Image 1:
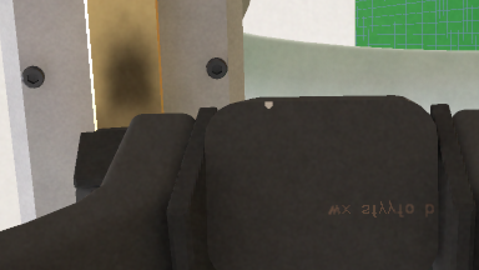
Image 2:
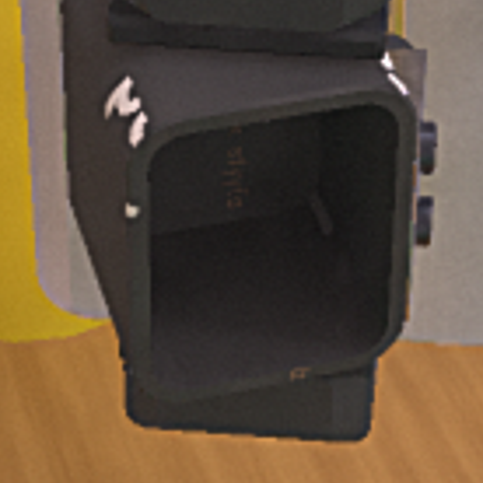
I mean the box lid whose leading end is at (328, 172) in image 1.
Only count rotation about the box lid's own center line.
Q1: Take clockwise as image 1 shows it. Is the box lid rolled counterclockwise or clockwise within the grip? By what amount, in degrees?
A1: 0°
